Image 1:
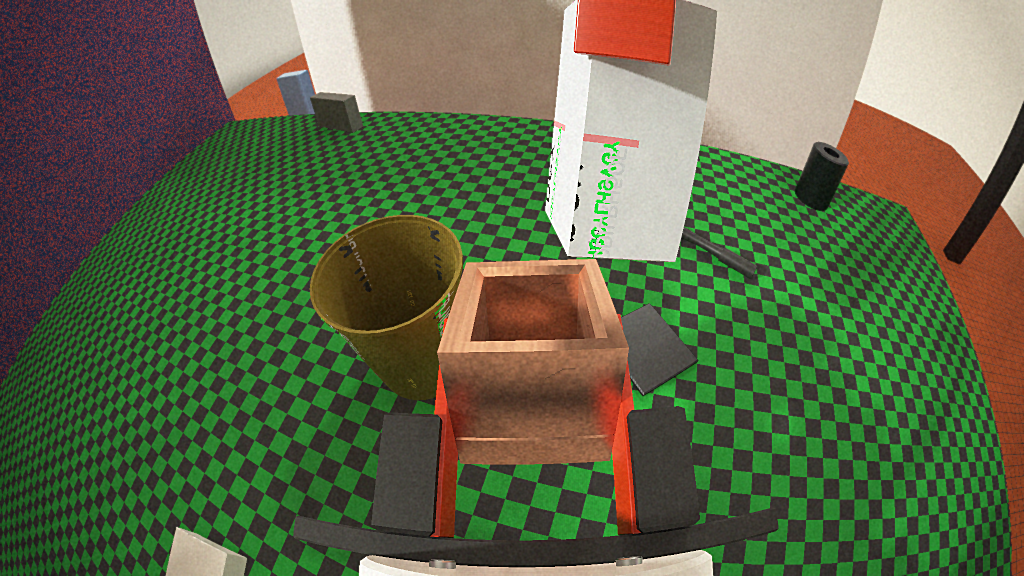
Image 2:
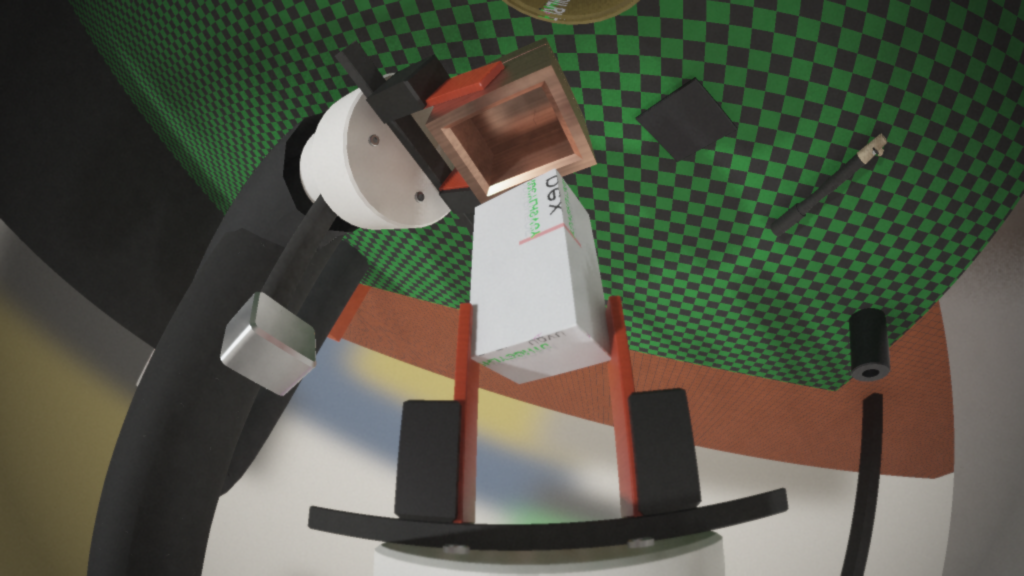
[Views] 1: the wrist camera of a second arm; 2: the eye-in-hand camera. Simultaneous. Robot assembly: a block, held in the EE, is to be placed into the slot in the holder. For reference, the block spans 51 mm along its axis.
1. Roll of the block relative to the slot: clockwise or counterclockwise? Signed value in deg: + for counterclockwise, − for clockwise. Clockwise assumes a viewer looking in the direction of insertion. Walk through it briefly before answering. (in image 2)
Across its tip, its midline runs from (496, 227) to (573, 192)
Matched to the slot, that would run from (493, 224) to (575, 195)
So it's rolled about 6° counterclockwise
So: 6
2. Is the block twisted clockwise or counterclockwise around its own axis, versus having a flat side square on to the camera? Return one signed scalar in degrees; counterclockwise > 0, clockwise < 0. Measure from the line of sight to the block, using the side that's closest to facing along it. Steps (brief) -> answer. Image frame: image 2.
Across its tip, its midline runs from (496, 227) to (573, 192)
Square to the camera, that would run from (488, 213) to (577, 207)
So it's rolled about 28° counterclockwise
So: 28
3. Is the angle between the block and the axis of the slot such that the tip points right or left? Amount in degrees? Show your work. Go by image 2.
Tip at (533, 210)
50 mm back along its center line: (542, 354)
If it were straight, that would be at (534, 343)
The difference has a component of 9.8 px right
At about 4.11 px/mm, that's 9.8 / 4.11 = 2.4 mm
Its tail end leans asin(2.4 / 50) = 3° that way, so its tip points left
So: Left, 3°
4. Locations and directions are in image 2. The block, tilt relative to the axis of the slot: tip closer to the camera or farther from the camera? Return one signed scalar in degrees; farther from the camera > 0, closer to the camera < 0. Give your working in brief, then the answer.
If it were straight, the block would be seen about 38° from end-on
It's seen about 45° from end-on
Its tail end leans 45 - 38 = 7° farther from the camera, so its tip points closer to the camera
So: -7
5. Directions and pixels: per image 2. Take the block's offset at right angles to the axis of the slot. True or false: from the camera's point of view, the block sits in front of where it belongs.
False
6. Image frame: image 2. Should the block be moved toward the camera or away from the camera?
toward the camera
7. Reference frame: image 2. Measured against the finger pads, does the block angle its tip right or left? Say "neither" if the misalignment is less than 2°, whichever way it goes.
neither
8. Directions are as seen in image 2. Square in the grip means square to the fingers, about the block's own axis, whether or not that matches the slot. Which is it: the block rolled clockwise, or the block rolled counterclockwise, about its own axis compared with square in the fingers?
Counterclockwise
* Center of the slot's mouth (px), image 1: (531, 297)
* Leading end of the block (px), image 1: (603, 234)
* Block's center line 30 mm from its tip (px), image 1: (623, 102)
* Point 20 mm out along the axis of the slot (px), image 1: (529, 219)
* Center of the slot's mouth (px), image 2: (513, 142)
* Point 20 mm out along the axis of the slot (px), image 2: (511, 175)
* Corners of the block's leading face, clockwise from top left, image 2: (475, 207), (555, 167), (588, 214), (514, 245)
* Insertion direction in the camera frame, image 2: [0.03, -0.75, 0.66]
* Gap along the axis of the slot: 16.4 mm
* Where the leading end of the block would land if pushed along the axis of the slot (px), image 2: (532, 181)
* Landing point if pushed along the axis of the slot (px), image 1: (600, 296)
